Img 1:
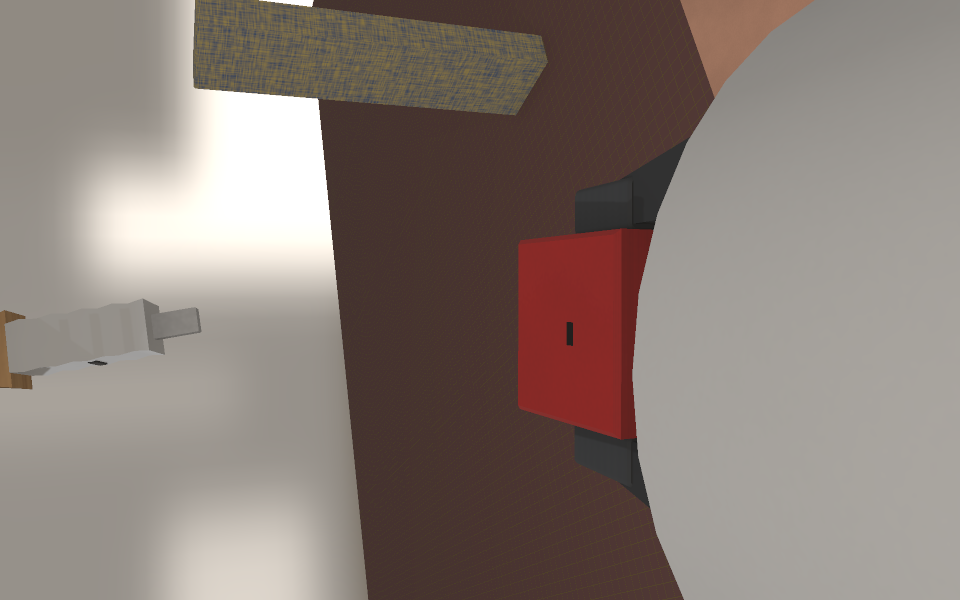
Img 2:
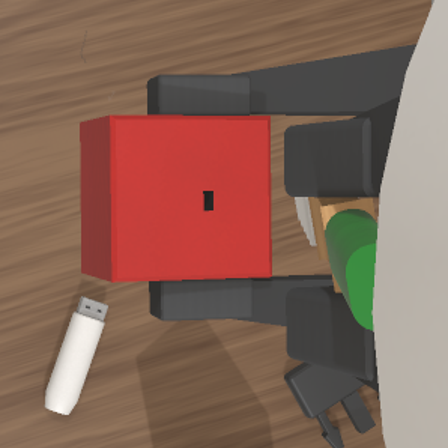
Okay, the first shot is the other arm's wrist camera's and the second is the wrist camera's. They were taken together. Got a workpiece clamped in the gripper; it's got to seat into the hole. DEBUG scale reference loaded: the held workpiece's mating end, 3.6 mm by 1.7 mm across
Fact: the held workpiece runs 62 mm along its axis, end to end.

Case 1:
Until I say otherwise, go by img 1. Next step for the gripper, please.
Tilt the workpiece's back end 9 deg up in the image and 18 deg closer to the camera, pivoting on its tip. Twist it 12 deg clockwise, as seen from its back end. Shift the workpiece 3.4 mm down in the image and 3.3 mm closer to the camera. Then slide it straight in.

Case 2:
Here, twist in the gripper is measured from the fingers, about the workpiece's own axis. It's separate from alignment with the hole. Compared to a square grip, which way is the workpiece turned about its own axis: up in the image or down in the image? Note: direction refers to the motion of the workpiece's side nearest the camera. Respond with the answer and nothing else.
up
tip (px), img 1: [198, 319]
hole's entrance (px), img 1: [569, 333]
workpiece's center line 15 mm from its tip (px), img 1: [93, 337]
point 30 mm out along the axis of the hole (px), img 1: [408, 337]
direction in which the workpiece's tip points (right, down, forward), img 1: [0.98, -0.17, 0.11]
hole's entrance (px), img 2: [208, 200]
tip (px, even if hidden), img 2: [314, 184]
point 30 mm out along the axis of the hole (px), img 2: [261, 202]
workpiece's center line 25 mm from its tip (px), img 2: [334, 215]
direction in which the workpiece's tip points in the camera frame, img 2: [0.03, -0.17, 0.99]
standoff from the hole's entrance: 61.7 mm
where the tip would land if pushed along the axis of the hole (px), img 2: [192, 185]
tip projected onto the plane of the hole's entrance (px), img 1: [559, 315]
